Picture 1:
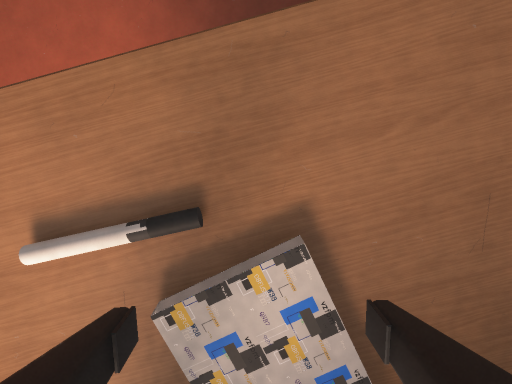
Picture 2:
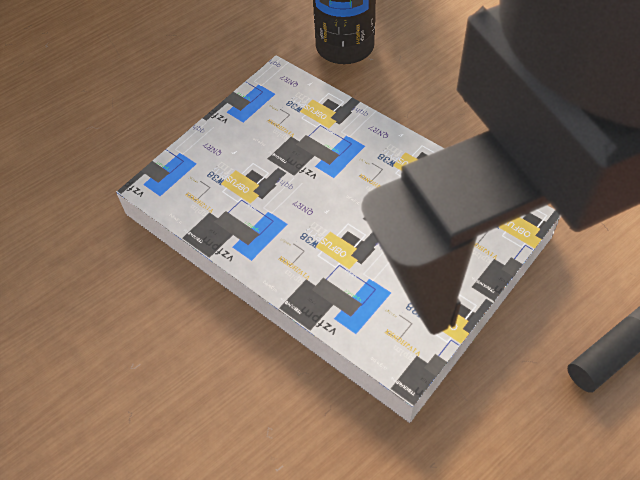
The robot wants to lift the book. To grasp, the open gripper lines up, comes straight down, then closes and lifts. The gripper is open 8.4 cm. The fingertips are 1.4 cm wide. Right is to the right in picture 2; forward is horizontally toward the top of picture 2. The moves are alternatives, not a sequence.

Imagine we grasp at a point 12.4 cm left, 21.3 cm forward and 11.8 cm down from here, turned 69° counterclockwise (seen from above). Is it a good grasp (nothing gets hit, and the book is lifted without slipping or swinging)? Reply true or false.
false

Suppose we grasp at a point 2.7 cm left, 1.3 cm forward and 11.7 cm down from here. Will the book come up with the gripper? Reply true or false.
false
